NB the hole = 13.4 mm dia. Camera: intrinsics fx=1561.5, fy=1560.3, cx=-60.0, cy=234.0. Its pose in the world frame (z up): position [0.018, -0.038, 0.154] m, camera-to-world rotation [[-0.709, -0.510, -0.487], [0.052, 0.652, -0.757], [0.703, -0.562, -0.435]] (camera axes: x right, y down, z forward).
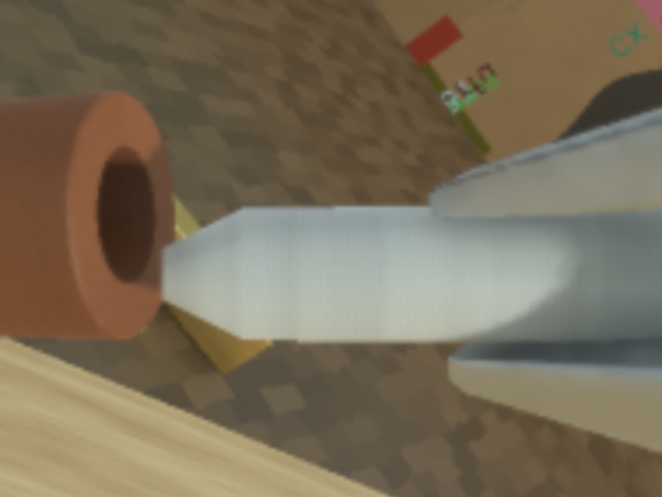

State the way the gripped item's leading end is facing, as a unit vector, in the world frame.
[0.59, -0.20, -0.78]
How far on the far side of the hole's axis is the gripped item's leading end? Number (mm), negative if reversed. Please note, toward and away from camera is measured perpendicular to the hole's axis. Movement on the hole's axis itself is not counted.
0.1
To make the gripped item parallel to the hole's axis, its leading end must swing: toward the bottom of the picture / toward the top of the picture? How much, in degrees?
1 deg down
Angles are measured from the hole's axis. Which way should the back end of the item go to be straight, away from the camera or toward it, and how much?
Toward the camera, 20 degrees.
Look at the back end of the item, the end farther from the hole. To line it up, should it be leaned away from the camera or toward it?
Toward it
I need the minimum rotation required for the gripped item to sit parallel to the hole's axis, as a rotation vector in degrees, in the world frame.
[-10, 14, -11]
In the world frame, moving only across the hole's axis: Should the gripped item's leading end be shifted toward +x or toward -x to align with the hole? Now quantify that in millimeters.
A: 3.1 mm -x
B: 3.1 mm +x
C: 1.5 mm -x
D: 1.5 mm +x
B
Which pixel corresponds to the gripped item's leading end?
x=163, y=274
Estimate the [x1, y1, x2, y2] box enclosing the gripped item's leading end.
[162, 248, 165, 300]
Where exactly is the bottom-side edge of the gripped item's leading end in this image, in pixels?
x=164, y=300
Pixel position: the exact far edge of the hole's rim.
x=155, y=215
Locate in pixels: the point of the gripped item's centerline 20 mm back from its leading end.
x=381, y=273
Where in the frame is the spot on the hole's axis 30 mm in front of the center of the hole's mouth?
x=443, y=204
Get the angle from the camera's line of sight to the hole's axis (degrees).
65
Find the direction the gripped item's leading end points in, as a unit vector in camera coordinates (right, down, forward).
[-0.98, 0.01, 0.20]
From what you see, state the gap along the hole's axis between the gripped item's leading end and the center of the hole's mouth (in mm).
3.6
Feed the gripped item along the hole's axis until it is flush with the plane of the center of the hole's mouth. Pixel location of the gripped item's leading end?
x=128, y=274
